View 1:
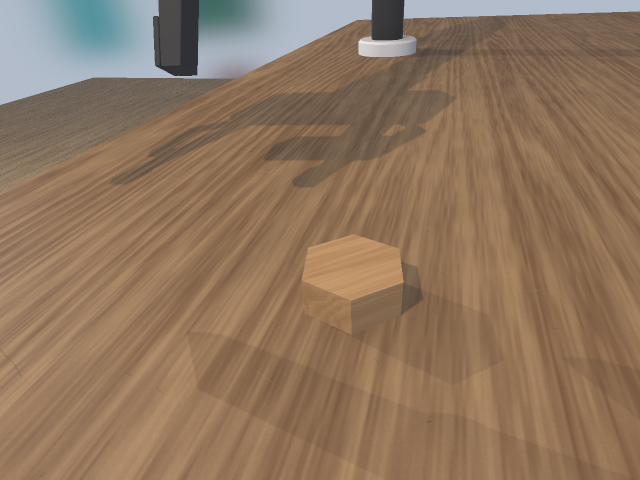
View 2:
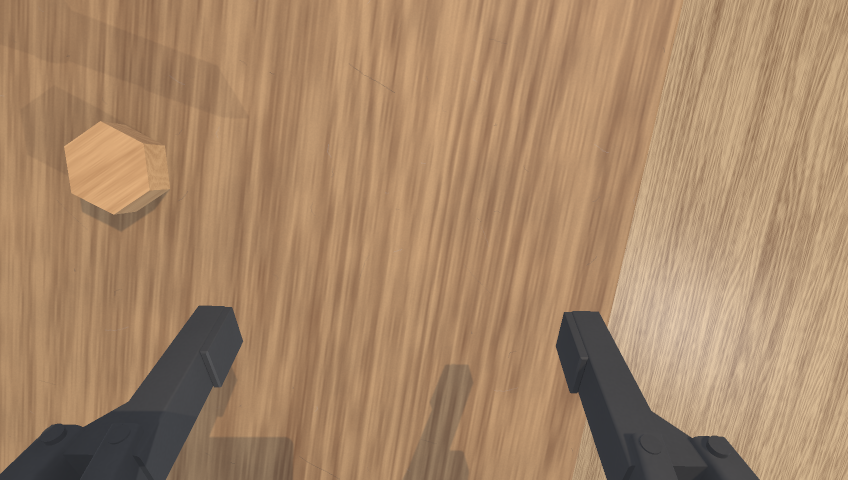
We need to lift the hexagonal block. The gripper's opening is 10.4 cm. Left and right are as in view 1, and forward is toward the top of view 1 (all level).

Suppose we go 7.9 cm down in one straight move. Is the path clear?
No.
